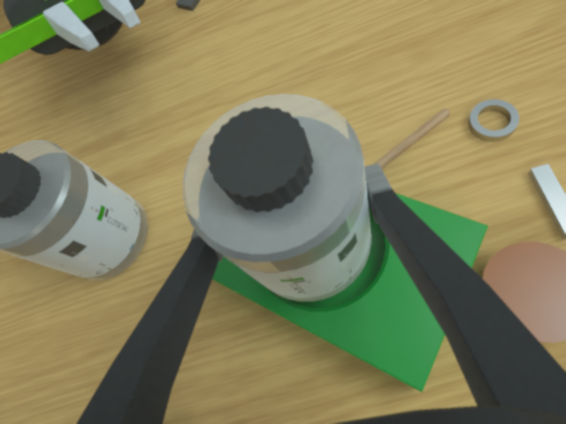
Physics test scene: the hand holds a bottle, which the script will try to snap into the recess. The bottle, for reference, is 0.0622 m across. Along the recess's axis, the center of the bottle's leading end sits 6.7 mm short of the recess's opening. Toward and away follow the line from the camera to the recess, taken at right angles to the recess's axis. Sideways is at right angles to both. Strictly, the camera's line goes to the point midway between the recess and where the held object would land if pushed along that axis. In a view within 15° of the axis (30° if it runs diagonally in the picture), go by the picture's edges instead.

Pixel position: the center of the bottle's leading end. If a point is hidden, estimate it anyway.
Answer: (307, 239)

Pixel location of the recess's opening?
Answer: (318, 242)

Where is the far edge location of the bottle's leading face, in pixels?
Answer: (283, 194)

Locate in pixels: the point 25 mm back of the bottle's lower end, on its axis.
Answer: (297, 222)

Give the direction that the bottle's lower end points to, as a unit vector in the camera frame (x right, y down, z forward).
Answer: [0.24, 0.37, 0.90]

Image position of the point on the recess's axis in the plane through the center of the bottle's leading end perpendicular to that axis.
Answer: (316, 238)

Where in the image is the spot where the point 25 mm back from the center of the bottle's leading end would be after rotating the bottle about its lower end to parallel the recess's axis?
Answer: (297, 222)

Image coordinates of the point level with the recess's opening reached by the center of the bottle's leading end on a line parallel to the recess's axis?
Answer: (310, 243)

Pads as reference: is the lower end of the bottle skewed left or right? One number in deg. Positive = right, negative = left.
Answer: 0

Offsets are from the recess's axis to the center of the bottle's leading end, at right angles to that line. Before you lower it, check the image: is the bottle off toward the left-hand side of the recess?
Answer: Yes

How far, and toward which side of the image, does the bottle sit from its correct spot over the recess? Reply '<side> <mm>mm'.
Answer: left 4.3mm
